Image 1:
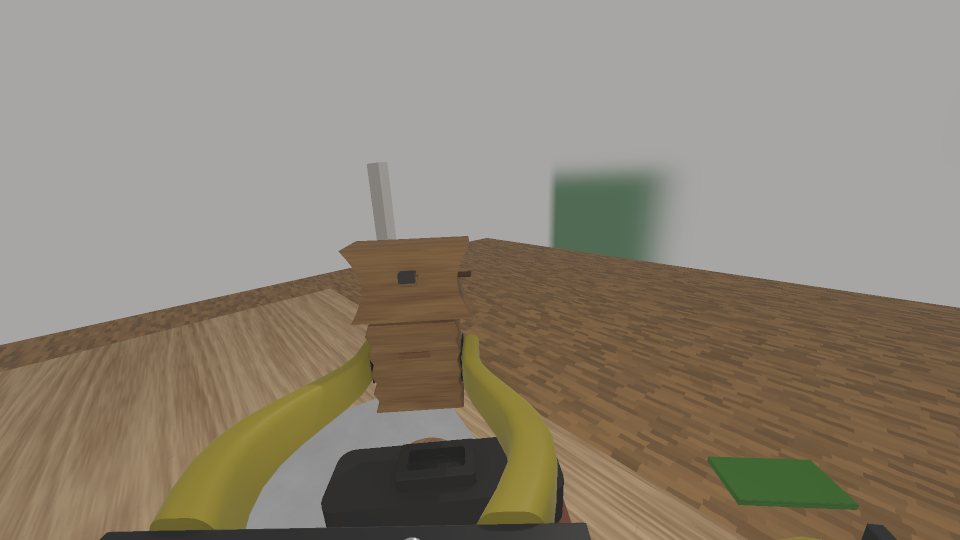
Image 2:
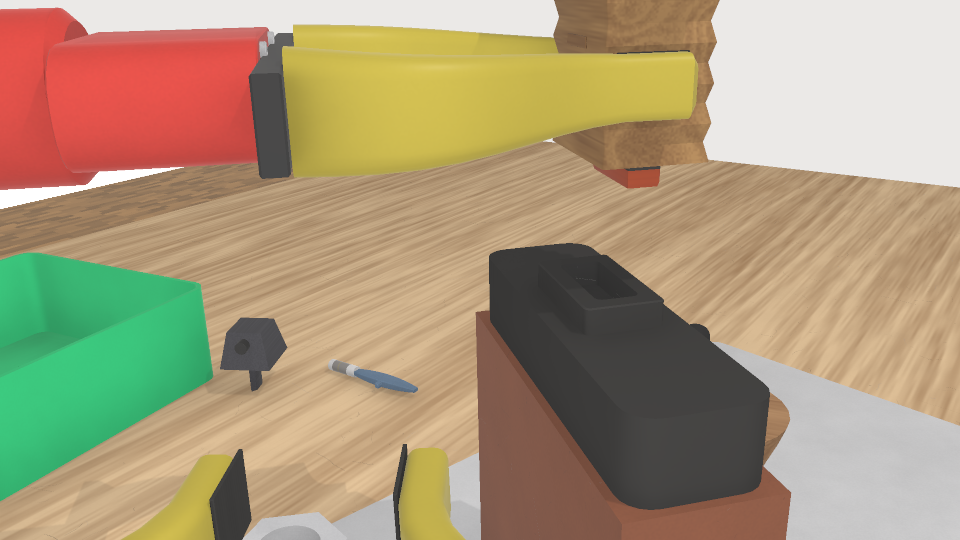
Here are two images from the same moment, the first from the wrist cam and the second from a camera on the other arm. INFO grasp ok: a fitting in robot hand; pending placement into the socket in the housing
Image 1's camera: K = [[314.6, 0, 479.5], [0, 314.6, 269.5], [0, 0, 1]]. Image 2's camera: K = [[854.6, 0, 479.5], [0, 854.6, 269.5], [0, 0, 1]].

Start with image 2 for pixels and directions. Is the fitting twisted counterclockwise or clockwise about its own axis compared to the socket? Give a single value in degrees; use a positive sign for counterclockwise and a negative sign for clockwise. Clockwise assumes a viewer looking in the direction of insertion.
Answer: -2
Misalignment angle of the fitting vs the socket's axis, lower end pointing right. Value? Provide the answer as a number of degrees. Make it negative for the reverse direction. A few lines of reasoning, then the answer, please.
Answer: Lower end at (624, 176)
30 mm back along its center line: (628, 66)
If it were straight, that would be at (628, 66)
The difference has a component of 0.0 px left
At about 3.81 px/mm, that's 0.0 / 3.81 = 0.0 mm
Its rear end leans asin(0.0 / 30) = 0° that way
So: 0
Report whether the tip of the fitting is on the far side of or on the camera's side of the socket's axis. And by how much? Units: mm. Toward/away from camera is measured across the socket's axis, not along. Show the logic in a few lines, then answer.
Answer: Image 2: lower end at (624, 176), socket at (597, 279)
Image 1: lower end at (425, 402), socket at (436, 457)
Let g be the gap along the axis, d the offset away from image 2's camera, and s the offset to the right in image 2
s ≈ 6.6 mm
In image 2 it looks 28.7 mm out along the axis: 0.94 g + 0.34 d = 28.7
In image 1 it looks -3.0 mm across the axis (right is positive): -0.85 d + 0.52 s = -3.0
Solving: g = 27.8 mm, d = 7.6 mm
So: far side, 7.6 mm
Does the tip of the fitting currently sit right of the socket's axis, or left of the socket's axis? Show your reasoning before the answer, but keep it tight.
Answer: Lower end at (624, 176), socket at (597, 279)
Gap along the axis ≈ 27.8 mm
Pushed straight in, it lands at (620, 271)
Its miss has a component of 23.3 px right
Scale that way ≈ 3.54 px/mm
Offset = 23.3 / 3.54 = 6.6 mm
So: right
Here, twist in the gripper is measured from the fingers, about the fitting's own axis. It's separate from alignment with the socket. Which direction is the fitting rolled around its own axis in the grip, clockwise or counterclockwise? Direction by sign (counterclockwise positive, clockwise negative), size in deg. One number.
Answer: 3
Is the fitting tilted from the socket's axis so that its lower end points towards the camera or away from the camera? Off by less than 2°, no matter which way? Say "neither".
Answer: neither
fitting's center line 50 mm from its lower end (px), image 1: (416, 316)
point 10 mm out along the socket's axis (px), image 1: (435, 442)
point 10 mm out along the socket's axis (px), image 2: (598, 245)
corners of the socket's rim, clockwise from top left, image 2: (558, 264), (597, 260), (640, 295), (597, 300)
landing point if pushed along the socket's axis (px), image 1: (429, 444)
